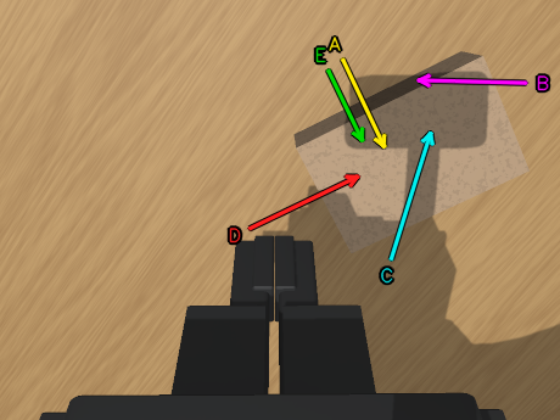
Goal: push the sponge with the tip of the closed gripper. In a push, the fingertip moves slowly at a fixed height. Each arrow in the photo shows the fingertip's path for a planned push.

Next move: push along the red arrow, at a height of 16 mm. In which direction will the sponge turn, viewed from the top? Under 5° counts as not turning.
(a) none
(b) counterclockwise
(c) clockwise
a
